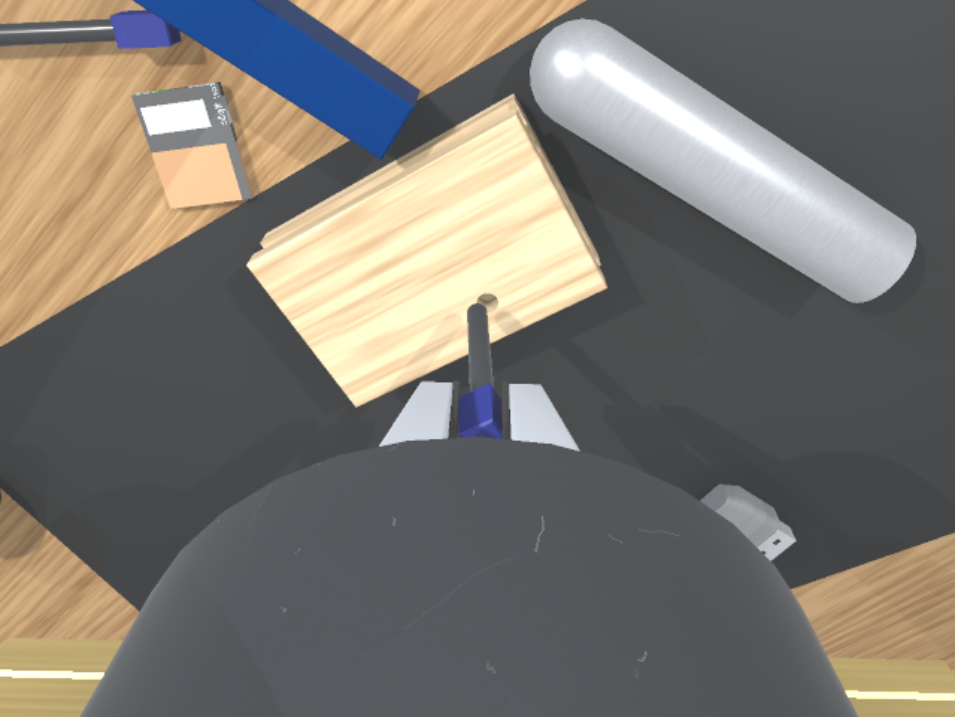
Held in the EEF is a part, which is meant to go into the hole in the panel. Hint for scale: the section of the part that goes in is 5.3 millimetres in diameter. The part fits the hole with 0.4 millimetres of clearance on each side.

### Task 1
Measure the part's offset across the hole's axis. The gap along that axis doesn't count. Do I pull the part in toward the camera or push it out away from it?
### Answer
Push it out away from the camera, 3 mm.
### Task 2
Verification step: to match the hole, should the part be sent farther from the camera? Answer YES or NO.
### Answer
YES
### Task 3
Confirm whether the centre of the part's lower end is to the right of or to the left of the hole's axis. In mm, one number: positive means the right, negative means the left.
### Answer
-3
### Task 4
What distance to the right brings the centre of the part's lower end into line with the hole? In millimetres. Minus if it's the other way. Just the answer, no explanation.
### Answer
3
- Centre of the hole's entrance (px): [487, 303]
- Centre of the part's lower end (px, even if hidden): [477, 311]
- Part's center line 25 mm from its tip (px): [480, 361]
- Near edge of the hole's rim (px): [487, 293]
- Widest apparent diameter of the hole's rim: 22 px
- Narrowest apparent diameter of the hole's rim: 19 px
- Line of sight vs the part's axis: 28°
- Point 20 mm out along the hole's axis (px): [487, 339]
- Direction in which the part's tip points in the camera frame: [-0.03, -0.52, 0.85]
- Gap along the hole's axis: 10 mm
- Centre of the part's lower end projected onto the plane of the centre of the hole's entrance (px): [477, 293]
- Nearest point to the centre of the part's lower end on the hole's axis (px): [487, 320]
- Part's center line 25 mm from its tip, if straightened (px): [475, 361]
